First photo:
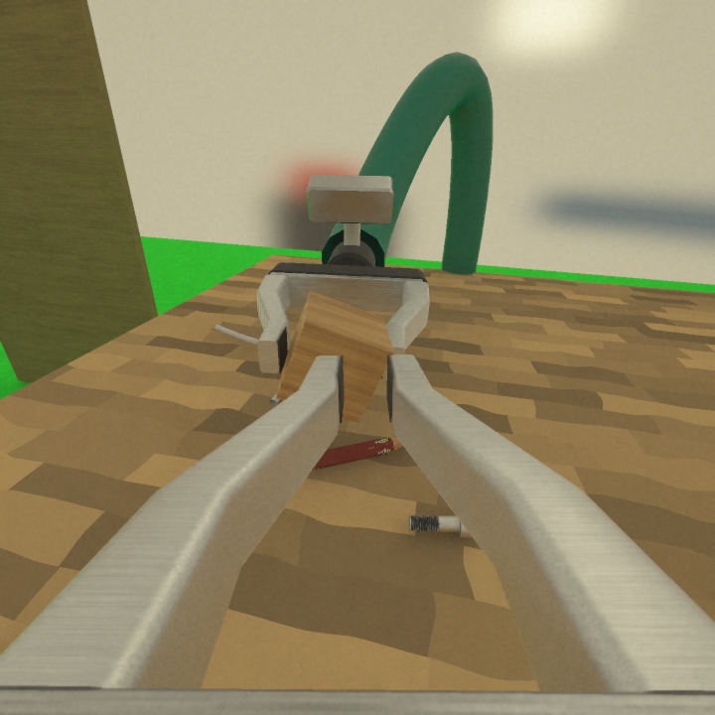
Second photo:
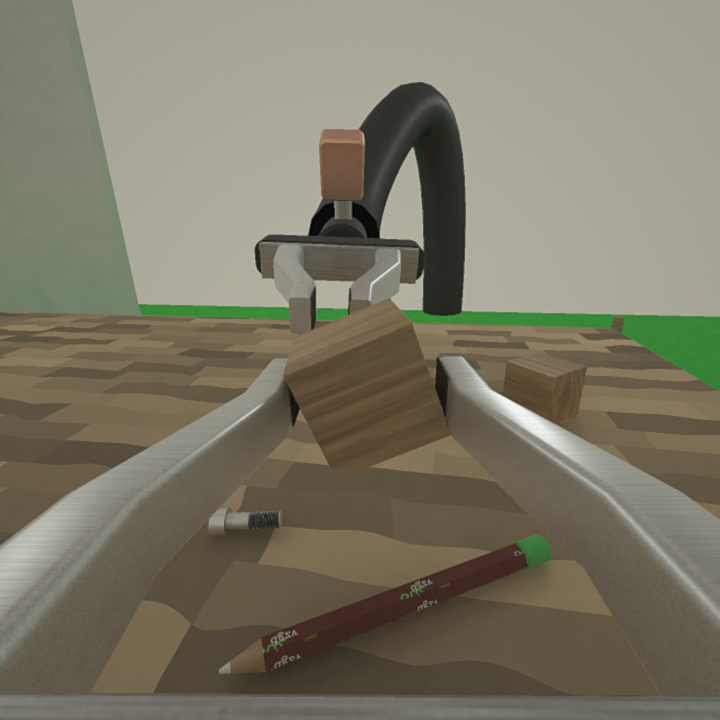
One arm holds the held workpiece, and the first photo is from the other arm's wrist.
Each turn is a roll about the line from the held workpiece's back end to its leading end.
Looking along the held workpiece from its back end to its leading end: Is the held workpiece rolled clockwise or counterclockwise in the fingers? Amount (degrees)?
counterclockwise, 21°

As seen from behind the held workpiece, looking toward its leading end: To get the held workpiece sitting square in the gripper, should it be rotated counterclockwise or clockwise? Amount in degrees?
clockwise, 21°
